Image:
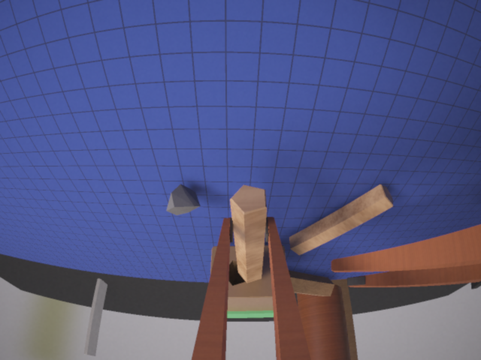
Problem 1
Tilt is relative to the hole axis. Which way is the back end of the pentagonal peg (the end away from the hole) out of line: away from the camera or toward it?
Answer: Away from the camera

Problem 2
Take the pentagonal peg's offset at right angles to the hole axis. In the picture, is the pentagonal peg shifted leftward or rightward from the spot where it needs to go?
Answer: It's shifted rightward.

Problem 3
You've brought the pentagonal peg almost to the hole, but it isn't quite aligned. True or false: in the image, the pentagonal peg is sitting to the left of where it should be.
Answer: False
